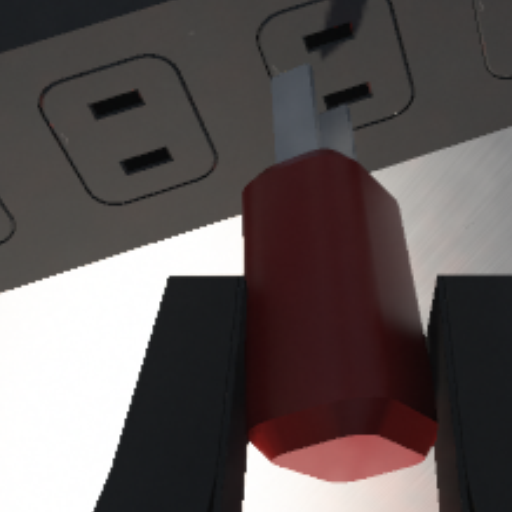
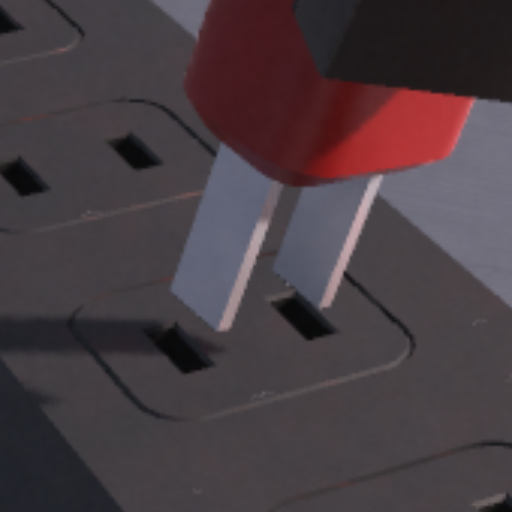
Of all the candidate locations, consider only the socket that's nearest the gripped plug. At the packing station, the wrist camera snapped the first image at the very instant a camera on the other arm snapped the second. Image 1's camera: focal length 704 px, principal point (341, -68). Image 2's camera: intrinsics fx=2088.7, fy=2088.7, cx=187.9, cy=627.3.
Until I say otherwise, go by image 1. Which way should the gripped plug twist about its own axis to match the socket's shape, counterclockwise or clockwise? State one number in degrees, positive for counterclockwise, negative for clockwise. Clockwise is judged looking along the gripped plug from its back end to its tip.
-14

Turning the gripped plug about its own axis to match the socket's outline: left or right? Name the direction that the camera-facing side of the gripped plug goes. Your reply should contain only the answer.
Right

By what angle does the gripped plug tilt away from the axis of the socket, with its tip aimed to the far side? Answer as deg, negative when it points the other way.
-15

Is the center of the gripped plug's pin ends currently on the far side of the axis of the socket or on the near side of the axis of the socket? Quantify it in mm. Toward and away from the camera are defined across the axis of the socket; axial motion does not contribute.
Near side, 2 mm

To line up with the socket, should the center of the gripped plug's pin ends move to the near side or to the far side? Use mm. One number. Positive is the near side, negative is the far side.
-2

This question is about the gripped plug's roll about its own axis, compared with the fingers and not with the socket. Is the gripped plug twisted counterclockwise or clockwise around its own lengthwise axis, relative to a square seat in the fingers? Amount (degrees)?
Counterclockwise, 26°
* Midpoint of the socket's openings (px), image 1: (339, 67)
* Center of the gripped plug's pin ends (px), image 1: (311, 92)
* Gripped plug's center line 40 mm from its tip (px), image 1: (343, 382)
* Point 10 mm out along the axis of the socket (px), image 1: (350, 106)
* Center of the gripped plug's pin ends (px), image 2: (250, 301)
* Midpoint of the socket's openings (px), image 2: (240, 330)
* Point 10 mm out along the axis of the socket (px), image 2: (244, 234)
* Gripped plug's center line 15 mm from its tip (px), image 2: (306, 151)
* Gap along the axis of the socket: 6 mm
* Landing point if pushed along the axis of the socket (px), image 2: (247, 364)
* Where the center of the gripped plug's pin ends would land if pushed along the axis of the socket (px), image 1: (306, 67)

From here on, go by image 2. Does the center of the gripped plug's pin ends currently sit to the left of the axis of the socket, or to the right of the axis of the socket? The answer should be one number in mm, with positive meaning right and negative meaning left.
1

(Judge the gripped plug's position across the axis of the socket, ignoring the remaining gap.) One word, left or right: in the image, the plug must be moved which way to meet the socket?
left
